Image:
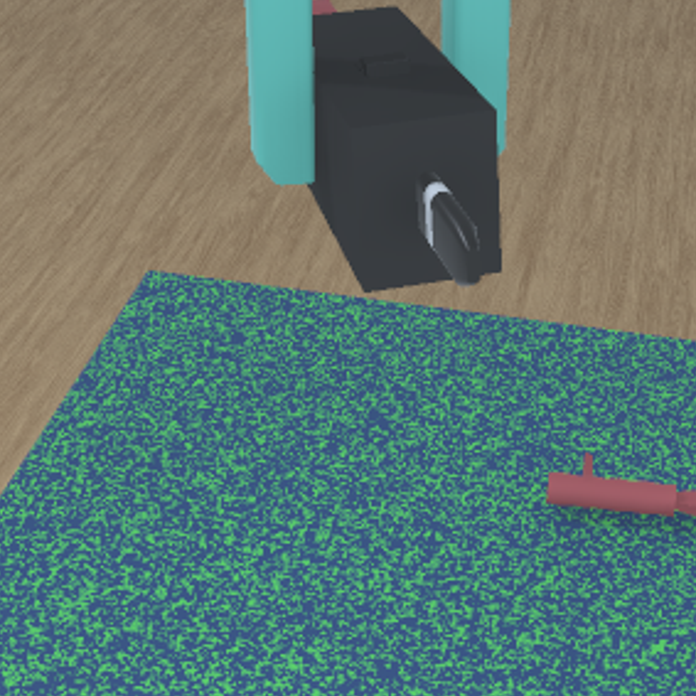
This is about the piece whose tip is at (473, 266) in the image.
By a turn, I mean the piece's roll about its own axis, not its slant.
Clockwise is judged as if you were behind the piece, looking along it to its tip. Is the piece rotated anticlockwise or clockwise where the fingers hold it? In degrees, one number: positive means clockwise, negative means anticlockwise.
4
